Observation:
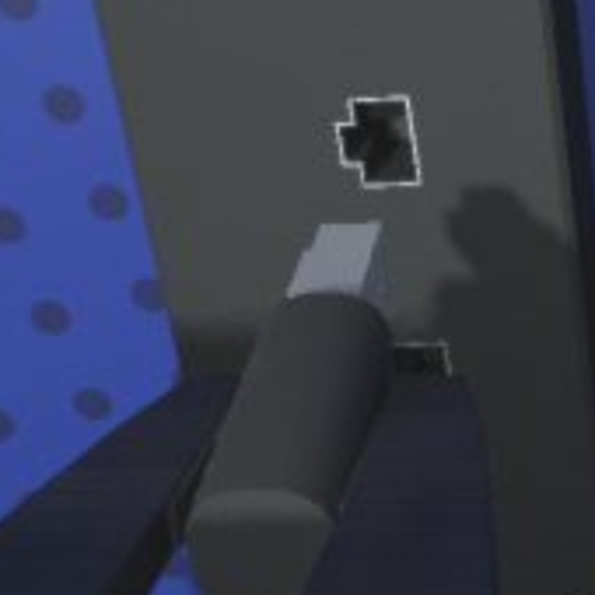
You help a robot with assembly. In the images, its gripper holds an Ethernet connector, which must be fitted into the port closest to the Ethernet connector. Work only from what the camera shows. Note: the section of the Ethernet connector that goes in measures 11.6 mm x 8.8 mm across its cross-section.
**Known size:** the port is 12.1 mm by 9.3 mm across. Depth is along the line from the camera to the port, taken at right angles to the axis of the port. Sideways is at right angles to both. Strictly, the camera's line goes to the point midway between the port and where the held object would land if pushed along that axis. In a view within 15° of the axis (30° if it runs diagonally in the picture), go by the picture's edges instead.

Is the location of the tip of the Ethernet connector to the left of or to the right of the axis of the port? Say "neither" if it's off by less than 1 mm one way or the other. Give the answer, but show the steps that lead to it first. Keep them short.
Tip at (357, 266), port at (385, 142)
Gap along the axis ≈ 33.4 mm
Pushed straight in, it lands at (415, 143)
Its miss has a component of 27.6 px right
Scale that way ≈ 7.65 px/mm
Offset = 27.6 / 7.65 = 3.6 mm
Final answer: Right
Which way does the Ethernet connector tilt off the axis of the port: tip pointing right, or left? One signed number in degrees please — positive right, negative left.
-4
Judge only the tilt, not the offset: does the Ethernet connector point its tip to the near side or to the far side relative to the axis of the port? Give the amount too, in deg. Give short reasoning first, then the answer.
If it were straight, the Ethernet connector would be seen about 32° from end-on
It's seen about 35° from end-on
Its rear end leans 35 - 32 = 3° to the far side, so its tip points to the near side
Final answer: 3° to the near side
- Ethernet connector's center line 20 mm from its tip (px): (321, 378)
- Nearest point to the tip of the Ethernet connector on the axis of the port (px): (322, 264)
